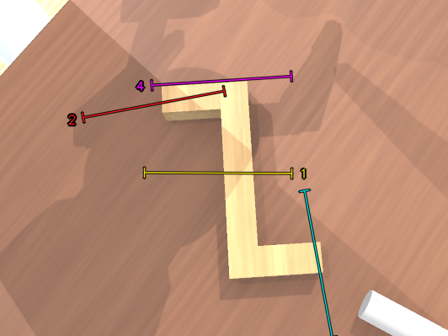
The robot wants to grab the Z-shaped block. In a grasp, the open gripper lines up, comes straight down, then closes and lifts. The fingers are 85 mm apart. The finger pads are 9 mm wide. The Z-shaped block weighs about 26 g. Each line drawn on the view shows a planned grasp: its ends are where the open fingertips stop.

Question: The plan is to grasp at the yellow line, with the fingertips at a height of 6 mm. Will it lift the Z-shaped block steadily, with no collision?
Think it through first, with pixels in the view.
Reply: Open fingertips: (144, 172) and (291, 173)
Way in: clear.
The fingers overlap it by 8 mm from their tips.
Width at the pads: 16 mm
Once gripped, the pads press on it head-on.
Weight: about 26 g
Center of mass: (239, 178), 3 mm horizontally from the middle of where it's gripped
The pads can hold that.
Answer: Yes
